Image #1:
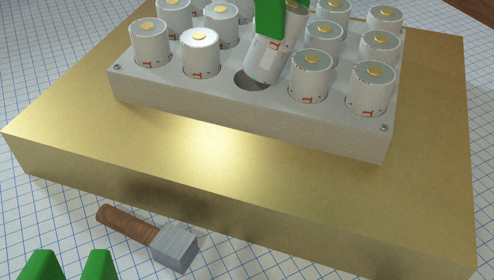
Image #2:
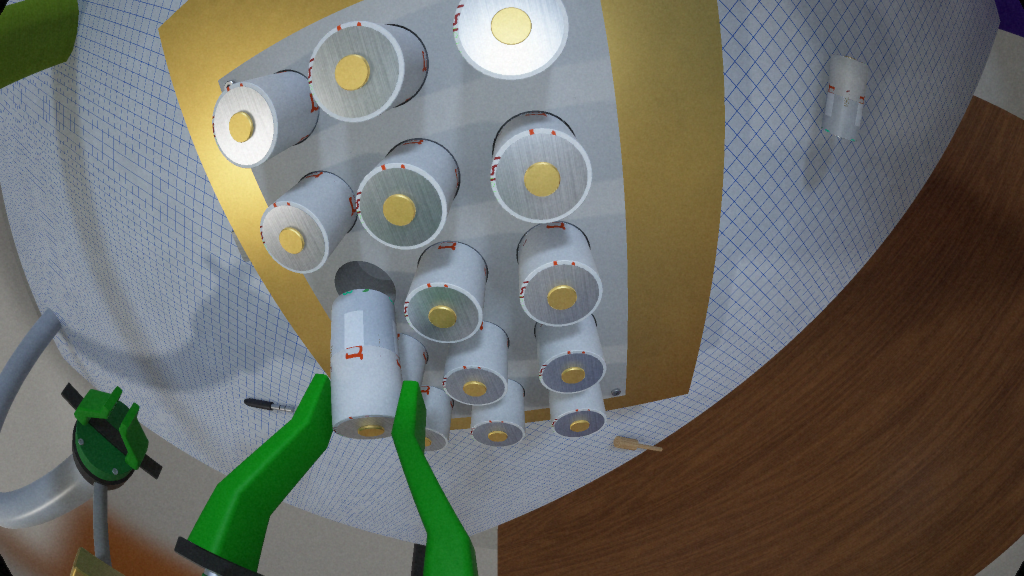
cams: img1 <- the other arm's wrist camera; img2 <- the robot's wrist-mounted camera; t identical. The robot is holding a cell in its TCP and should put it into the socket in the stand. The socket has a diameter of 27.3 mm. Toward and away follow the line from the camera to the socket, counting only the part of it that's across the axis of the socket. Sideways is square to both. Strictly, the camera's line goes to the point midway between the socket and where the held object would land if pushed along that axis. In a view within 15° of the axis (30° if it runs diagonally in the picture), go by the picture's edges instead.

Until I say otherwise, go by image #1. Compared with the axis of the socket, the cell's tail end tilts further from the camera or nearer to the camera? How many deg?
Further, 6°
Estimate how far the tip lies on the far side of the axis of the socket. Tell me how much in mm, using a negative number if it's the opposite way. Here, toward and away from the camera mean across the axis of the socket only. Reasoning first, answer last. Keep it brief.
Image #1: tip at x=260, y=72, socket at x=253, y=78
Image #2: tip at x=363, y=308, socket at x=364, y=288
Let g be the gap along the axis, d the offset away from image #1's camera, and s the offset to the right in image #1
s ≈ 4.4 mm
In image #1 it looks 4.3 mm out along the axis: 0.8 g + 0.6 d - 0.01 s = 4.3
In image #2 it looks 7.4 mm out along the axis: 0.68 g - 0.66 d + 0.32 s = 7.4
Solving: g = 6.9 mm, d = -2.0 mm
=> -2.0
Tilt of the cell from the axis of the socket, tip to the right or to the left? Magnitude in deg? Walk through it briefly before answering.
Tip at x=260, y=72
50 mm back along its center line: x=291, y=4
If it were straight, that would be at x=262, y=2
The difference has a component of 29.3 px to the right
At about 1.69 px/mm, that's 29.3 / 1.69 = 17.3 mm
Its tail end leans asin(17.3 / 50) = 20° that way, so its tip points to the left
=> Left, 20°
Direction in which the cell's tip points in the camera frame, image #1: [-0.36, 0.72, 0.59]
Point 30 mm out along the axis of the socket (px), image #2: x=339, y=340
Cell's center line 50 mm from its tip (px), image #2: x=370, y=429
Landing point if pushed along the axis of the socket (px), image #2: x=368, y=298
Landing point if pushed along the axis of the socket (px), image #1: x=259, y=80
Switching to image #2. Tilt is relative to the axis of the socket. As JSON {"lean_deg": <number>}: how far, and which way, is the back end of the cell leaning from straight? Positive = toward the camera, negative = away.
{"lean_deg": -4}
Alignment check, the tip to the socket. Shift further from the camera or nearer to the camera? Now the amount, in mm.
Nearer, 3.8 mm
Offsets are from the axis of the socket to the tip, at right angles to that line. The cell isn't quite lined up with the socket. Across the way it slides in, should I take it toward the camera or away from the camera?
toward
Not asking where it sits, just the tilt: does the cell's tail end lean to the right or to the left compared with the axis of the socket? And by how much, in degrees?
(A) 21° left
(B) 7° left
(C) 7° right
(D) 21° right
D
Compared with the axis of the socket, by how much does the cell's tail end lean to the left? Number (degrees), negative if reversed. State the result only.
-21
